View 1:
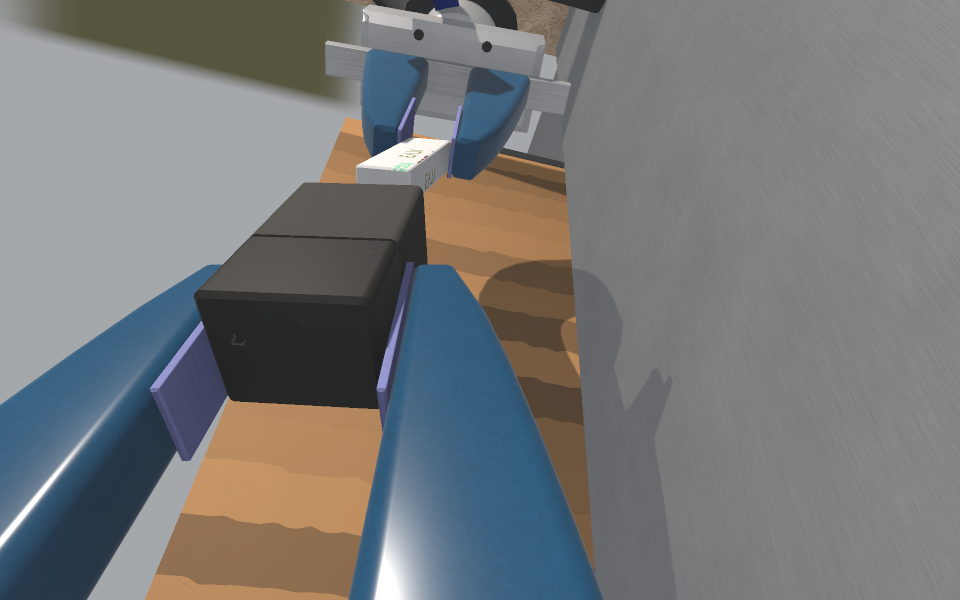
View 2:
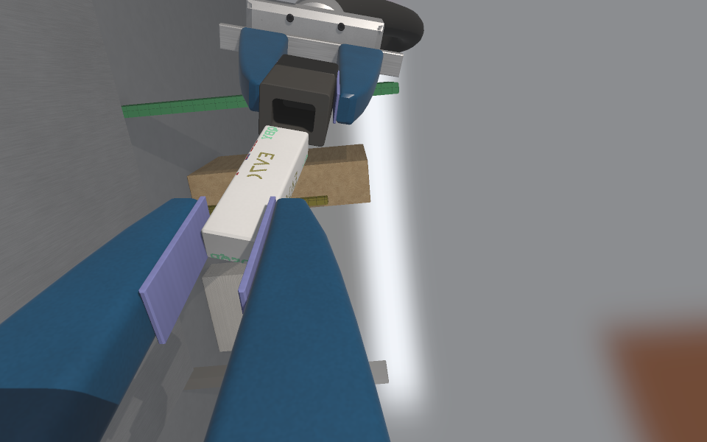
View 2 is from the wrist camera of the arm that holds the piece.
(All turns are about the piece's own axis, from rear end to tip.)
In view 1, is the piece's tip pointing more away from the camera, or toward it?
Toward

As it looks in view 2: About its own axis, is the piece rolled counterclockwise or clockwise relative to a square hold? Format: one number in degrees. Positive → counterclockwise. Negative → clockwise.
-6
